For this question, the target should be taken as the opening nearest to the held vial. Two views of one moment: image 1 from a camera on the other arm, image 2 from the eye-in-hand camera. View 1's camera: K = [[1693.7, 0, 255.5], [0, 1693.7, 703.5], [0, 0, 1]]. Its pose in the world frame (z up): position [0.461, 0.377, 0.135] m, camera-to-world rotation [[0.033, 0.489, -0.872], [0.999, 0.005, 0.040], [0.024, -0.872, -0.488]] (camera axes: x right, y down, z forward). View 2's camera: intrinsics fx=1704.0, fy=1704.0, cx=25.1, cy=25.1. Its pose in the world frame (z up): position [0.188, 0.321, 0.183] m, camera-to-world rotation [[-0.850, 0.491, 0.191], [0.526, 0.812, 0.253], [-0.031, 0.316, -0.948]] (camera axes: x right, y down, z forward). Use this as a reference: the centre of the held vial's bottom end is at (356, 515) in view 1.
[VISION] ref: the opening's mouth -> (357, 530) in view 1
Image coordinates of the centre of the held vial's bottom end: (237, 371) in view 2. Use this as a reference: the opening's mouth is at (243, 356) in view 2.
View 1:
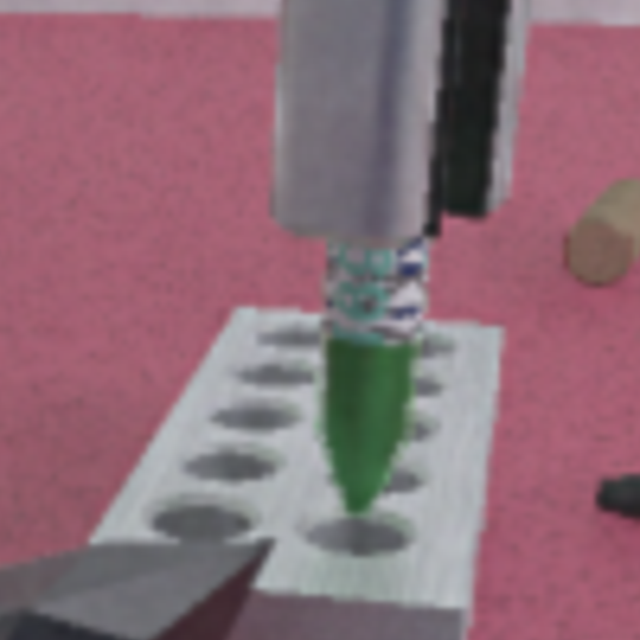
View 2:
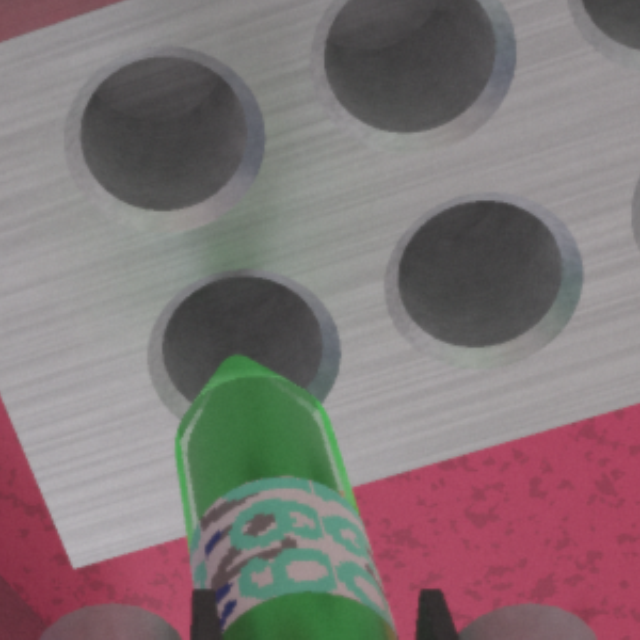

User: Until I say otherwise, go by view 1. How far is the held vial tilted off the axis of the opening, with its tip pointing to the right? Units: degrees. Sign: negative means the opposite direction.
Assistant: -1

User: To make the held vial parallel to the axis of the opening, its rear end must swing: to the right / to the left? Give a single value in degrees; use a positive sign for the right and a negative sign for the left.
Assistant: -1

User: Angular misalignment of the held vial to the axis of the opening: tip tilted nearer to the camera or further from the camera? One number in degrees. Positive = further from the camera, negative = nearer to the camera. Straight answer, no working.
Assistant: -1

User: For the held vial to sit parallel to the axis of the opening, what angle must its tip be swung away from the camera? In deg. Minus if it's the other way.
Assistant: 1

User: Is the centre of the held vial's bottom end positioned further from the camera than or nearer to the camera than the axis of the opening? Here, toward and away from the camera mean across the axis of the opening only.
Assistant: nearer

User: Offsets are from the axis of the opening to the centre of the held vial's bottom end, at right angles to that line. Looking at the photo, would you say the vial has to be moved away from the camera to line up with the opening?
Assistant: Yes
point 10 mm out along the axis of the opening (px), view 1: (360, 469)
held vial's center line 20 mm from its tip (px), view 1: (366, 389)
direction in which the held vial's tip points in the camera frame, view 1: [-0.05, 0.88, 0.47]
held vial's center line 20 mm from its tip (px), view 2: (264, 489)
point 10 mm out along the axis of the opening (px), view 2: (253, 408)
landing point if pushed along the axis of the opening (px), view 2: (235, 357)
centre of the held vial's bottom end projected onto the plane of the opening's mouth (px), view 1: (355, 532)
